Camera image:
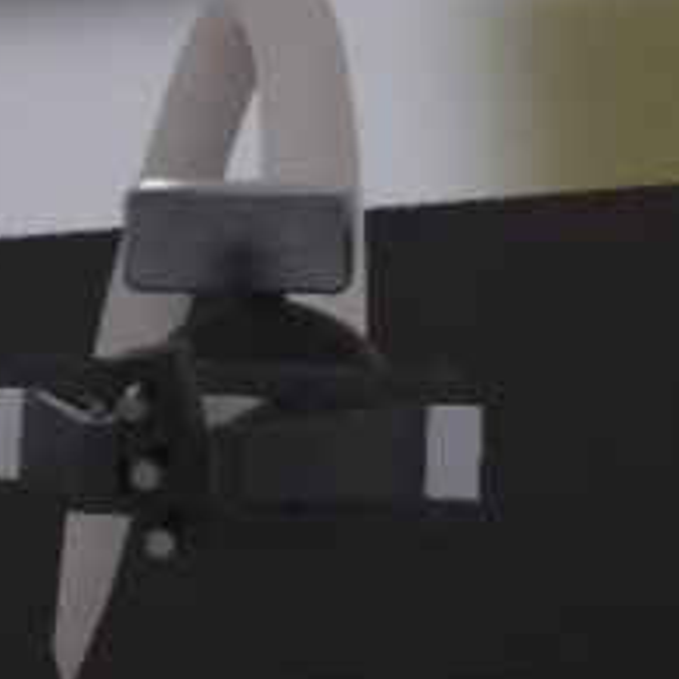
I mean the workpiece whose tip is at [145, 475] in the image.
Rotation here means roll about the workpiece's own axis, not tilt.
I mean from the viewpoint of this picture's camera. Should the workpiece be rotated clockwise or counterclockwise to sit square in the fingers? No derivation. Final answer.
Clockwise
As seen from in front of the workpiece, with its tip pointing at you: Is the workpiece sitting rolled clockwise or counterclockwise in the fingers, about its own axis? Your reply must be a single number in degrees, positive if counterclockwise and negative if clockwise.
13.3
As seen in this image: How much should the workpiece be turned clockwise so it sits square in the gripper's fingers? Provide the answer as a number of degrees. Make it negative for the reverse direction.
13.3
